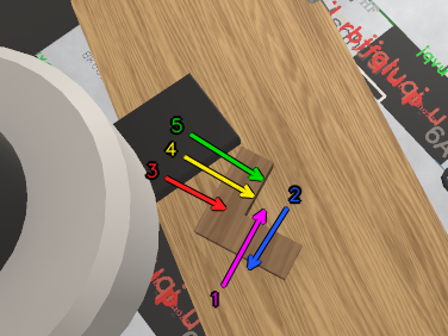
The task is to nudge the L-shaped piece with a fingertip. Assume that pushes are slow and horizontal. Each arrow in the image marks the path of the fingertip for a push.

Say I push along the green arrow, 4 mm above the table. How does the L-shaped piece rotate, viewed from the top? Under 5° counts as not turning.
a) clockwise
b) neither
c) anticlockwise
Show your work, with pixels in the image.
The push goes from (191, 134) to (261, 178).
In the image, it goes mostly right.
The center of mass is at (246, 217).
The push's line passes above the center of mass.
Pushing right, above the center of mass, turns it clockwise.
Answer: a
